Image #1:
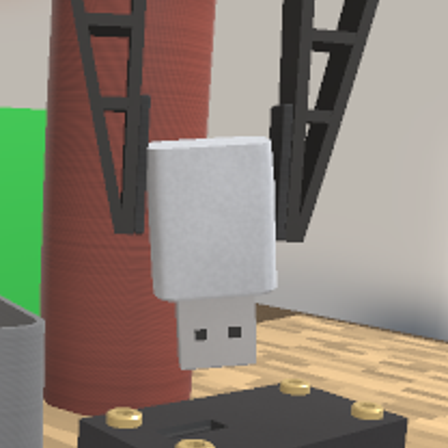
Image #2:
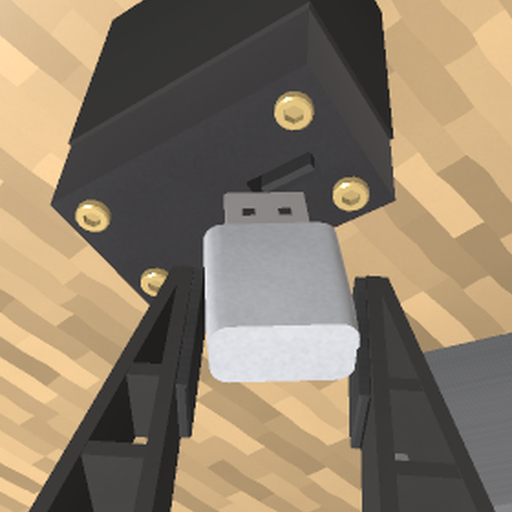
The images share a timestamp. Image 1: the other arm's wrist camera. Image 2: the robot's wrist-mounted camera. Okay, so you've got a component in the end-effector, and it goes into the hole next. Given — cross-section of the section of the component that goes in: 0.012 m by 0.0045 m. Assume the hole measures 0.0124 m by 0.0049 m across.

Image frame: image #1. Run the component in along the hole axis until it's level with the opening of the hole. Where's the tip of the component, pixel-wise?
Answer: (212, 436)

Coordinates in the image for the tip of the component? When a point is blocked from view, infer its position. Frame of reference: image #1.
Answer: (217, 362)

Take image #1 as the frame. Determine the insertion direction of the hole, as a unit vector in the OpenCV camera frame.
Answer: [-0.05, 0.98, 0.21]

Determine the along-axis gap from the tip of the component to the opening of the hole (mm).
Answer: 12.2 mm

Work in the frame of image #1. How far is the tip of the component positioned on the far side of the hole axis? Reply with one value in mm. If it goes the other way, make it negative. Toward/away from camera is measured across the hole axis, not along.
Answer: -3.4

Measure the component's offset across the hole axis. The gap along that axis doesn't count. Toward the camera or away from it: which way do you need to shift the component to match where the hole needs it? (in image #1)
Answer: Away

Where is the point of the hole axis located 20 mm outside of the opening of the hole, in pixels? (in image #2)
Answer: (280, 258)

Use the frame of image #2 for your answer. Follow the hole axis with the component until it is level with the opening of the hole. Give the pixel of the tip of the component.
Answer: (267, 157)

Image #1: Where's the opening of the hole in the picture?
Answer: (191, 428)

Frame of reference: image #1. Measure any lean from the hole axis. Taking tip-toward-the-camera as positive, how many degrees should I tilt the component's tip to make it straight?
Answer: 8 degrees

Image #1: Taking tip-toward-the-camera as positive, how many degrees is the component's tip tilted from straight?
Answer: -8 degrees

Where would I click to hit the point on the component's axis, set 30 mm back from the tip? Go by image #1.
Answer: (209, 173)

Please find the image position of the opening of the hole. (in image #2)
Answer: (284, 177)

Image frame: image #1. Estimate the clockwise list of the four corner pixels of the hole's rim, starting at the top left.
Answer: (153, 430), (210, 419), (229, 426), (171, 438)

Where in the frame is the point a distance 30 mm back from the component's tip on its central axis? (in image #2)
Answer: (280, 329)

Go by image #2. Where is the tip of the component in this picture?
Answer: (263, 204)

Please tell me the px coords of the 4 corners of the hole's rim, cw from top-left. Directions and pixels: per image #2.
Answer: (245, 182), (309, 151), (324, 172), (260, 202)

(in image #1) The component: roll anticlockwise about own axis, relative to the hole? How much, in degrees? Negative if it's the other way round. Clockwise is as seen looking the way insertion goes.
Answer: -34

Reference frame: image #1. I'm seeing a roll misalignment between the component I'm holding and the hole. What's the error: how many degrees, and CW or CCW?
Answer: 34° CW

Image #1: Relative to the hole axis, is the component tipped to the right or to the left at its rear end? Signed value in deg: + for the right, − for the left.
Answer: -6

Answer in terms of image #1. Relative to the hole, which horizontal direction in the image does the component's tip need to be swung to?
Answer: Left
